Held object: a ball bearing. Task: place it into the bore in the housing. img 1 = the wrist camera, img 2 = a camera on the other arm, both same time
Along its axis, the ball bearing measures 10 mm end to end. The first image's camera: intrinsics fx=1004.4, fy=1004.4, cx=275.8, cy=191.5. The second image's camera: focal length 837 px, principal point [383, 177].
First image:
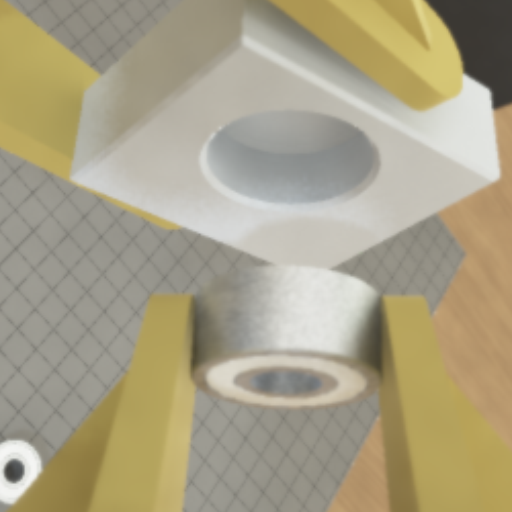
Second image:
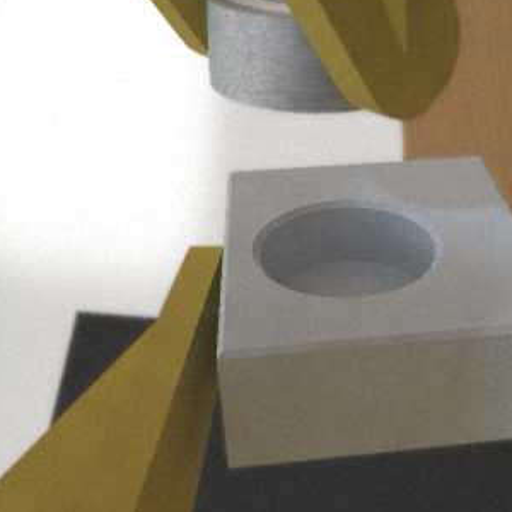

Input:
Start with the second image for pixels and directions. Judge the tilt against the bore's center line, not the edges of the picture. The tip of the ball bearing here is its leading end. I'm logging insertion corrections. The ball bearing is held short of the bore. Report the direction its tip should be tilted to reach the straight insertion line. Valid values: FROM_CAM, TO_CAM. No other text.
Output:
FROM_CAM
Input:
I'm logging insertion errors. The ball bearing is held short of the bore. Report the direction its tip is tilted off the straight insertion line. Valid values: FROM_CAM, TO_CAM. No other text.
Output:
TO_CAM
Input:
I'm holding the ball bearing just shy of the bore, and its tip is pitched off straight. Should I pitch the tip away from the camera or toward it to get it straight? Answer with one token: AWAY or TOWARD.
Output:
AWAY
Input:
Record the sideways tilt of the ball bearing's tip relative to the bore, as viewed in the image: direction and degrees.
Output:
Left, 4°
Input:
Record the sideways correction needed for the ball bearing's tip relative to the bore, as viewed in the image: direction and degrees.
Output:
Right, 4°
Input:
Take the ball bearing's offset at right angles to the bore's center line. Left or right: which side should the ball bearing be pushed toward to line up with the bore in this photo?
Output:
right
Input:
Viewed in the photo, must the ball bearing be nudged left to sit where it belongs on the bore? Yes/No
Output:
No
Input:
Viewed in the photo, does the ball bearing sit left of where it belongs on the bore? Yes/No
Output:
Yes
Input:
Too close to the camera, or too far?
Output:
Too close.
